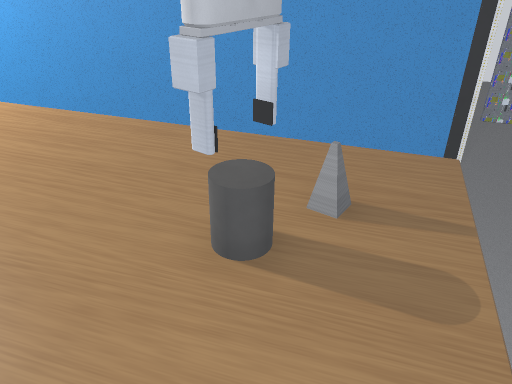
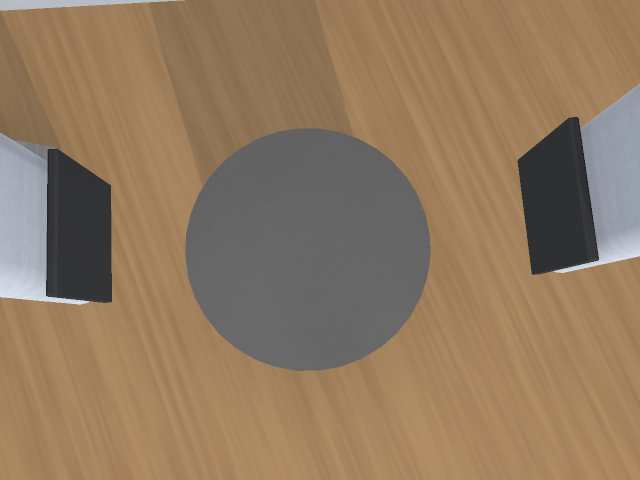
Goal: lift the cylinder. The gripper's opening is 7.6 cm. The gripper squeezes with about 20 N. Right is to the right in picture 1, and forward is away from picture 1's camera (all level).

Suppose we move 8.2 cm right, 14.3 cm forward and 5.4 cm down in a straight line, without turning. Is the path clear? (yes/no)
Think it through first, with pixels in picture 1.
Path of the gripper's tip: [237, 135] to [308, 134]
Height above the table: 11.4 cm to 6.0 cm
Nothing is in the way.
Answer: yes
